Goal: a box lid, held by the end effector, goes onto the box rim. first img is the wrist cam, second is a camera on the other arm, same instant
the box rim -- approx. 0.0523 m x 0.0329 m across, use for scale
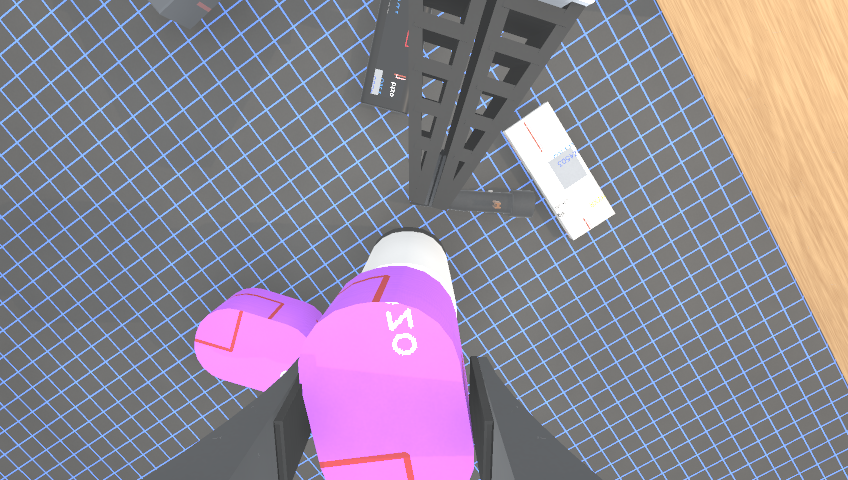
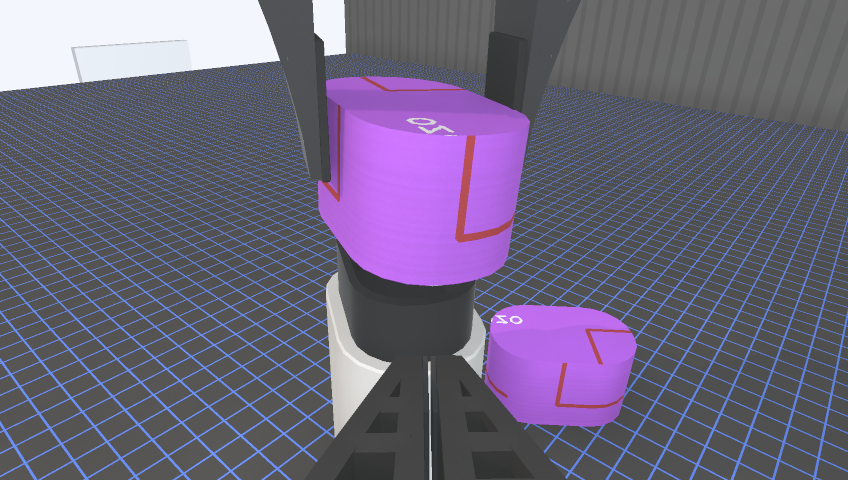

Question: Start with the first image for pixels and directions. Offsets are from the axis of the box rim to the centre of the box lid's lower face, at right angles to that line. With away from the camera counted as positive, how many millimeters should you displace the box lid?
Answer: 8 mm

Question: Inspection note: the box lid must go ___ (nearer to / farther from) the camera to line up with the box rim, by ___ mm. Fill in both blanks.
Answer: Farther from, 8 mm

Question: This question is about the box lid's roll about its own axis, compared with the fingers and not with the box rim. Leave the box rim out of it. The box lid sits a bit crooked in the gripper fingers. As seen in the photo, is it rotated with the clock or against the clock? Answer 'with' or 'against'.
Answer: against

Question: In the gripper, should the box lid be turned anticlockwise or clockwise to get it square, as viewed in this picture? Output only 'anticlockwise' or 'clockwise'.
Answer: clockwise

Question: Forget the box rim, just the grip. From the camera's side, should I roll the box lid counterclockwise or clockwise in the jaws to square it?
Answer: clockwise

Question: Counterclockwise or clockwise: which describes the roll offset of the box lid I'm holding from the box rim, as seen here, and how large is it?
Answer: Counterclockwise, 10°.

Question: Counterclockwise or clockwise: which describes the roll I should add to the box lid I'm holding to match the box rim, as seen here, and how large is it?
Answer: Clockwise, 10°.

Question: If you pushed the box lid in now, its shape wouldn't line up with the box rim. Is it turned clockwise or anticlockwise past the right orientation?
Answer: It's turned anticlockwise past it.

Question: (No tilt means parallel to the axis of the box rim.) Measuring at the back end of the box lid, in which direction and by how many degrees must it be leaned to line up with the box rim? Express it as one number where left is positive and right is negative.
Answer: -3°
